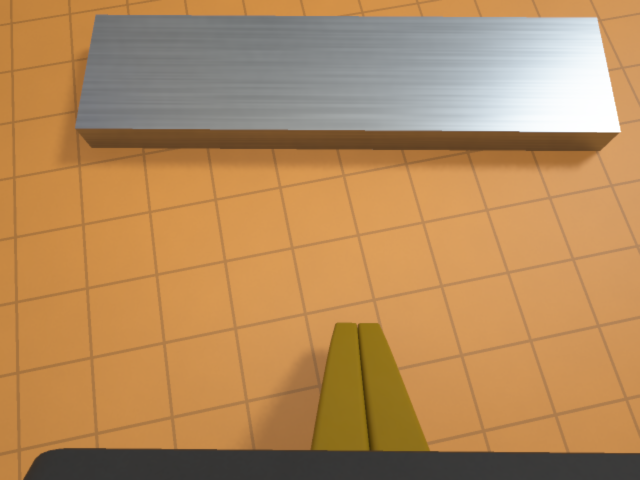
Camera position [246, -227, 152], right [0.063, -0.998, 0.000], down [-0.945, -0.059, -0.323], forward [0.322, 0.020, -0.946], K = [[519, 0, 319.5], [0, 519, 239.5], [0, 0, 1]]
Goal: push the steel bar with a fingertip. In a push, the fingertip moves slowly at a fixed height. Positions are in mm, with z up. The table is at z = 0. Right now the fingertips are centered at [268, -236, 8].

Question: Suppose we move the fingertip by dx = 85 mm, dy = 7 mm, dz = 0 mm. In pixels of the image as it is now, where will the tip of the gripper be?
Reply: [345, 75]

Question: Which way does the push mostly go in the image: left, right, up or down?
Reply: up

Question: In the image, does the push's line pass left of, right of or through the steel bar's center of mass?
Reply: Through it

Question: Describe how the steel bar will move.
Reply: It slides along with almost no turn.
